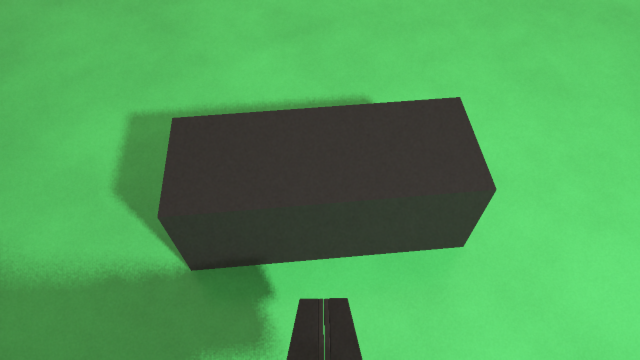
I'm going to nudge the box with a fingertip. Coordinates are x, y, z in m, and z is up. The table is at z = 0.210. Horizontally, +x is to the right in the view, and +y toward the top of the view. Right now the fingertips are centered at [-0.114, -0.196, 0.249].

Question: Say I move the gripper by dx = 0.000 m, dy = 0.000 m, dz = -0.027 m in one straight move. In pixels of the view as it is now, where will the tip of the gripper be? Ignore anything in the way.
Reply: [324, 341]

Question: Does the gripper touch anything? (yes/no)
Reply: no
